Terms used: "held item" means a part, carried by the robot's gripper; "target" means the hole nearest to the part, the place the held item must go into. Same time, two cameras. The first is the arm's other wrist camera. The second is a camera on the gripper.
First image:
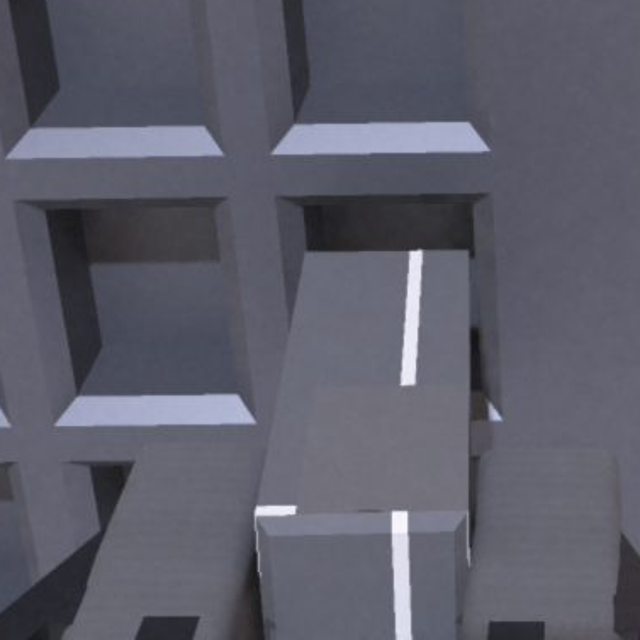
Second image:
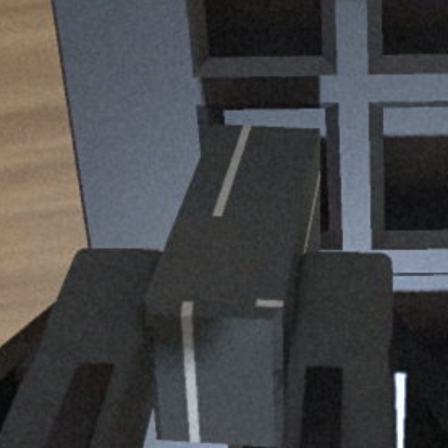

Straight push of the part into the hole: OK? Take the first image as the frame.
Not yet. Swing the part's tail end 3° to the left, pivoting on its tip. Move the part 1 mm toward the viewer. Then guide it straight in.

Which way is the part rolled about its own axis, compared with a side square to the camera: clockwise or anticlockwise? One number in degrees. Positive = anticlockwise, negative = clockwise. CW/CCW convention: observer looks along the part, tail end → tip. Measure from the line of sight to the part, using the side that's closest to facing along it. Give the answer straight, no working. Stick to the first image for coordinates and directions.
6
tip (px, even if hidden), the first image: [391, 338]
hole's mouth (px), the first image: [392, 311]
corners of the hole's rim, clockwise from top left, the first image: [299, 215], [471, 213], [480, 402], [318, 405]
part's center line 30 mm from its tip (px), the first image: [370, 590]
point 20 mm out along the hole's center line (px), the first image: [361, 460]
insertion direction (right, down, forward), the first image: [0.00, -0.42, 0.91]
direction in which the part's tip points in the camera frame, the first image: [-0.06, -0.42, 0.91]
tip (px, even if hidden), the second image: [269, 183]
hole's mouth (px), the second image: [271, 179]
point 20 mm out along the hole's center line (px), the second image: [256, 280]
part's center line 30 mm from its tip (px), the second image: [222, 353]
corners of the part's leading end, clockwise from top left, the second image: [222, 126], [313, 131], [314, 237], [227, 233]
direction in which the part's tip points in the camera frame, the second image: [0.07, -0.42, 0.90]
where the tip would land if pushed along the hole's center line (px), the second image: [270, 172]
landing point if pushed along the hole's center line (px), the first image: [394, 322]

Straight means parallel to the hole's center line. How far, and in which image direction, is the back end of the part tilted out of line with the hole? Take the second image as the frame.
4° to the left
